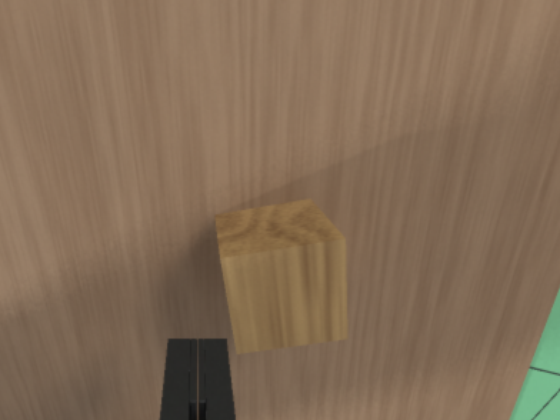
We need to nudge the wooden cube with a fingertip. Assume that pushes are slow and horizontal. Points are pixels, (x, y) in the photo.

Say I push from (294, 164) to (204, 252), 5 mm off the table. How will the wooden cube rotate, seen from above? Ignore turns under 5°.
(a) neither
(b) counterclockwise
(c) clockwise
b
